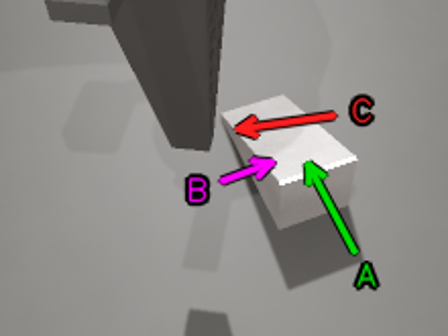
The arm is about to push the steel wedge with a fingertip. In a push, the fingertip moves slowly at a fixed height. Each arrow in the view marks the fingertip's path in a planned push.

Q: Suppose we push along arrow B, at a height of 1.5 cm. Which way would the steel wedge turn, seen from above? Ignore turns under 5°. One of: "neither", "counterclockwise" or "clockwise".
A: neither
